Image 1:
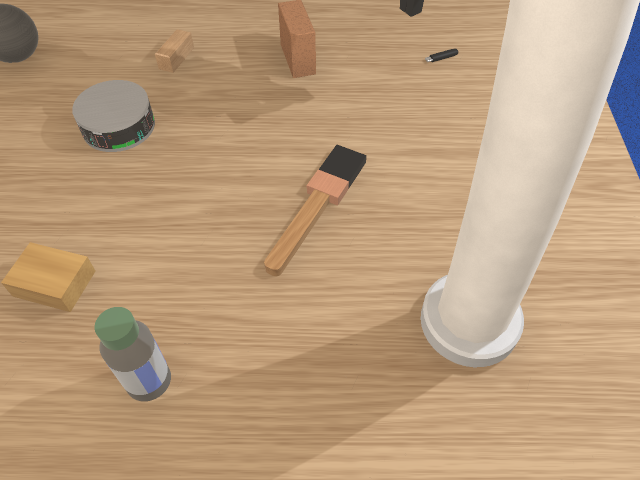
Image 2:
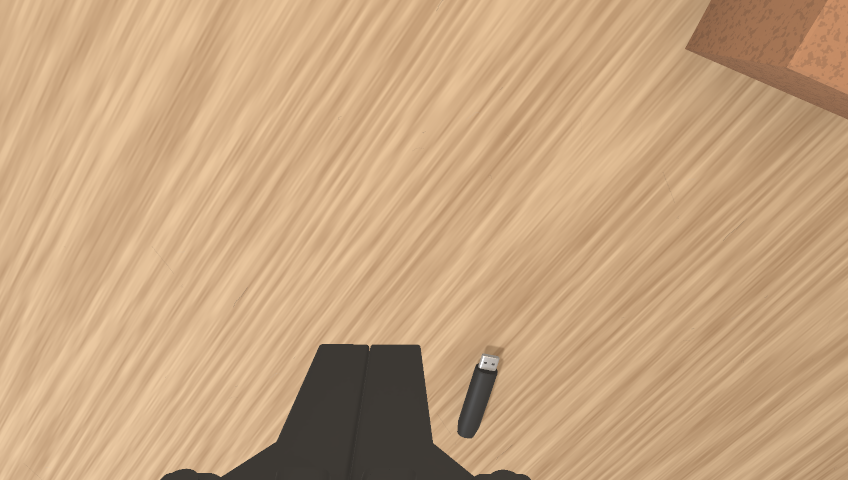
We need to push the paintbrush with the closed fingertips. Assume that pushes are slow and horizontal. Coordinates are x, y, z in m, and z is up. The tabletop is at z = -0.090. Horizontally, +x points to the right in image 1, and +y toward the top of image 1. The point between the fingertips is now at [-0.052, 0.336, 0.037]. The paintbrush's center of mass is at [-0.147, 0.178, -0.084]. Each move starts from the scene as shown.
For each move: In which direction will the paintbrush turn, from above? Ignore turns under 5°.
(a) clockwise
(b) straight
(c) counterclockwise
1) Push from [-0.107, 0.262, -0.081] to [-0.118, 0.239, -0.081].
b
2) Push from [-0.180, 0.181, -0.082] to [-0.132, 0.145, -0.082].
c
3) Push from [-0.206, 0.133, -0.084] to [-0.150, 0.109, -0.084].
c
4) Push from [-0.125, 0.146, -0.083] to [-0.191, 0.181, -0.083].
a
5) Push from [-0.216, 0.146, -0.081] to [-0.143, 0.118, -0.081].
c
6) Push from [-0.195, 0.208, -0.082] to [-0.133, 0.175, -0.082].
a
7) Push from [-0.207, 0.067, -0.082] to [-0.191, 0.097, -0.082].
b
